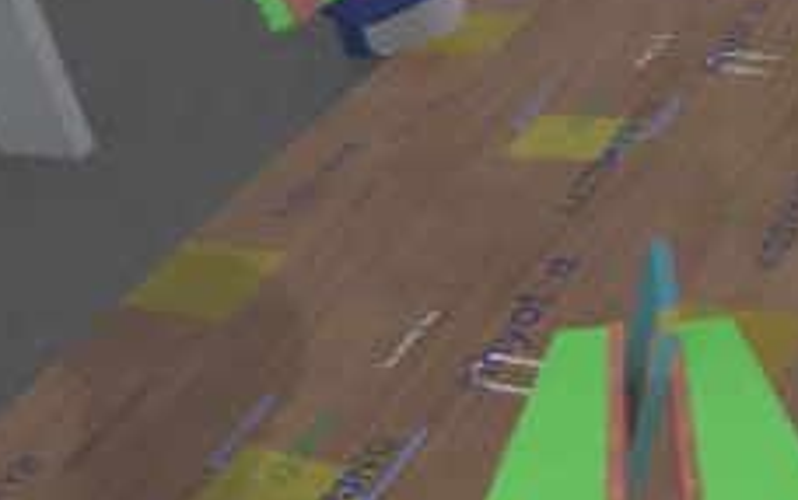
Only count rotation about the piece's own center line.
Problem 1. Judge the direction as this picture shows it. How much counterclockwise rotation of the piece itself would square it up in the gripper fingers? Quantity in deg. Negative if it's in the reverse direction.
16

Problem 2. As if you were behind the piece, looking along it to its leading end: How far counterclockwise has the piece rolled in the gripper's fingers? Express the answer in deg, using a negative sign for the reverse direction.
-16

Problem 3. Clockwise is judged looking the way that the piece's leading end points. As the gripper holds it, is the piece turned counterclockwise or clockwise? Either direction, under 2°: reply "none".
Clockwise
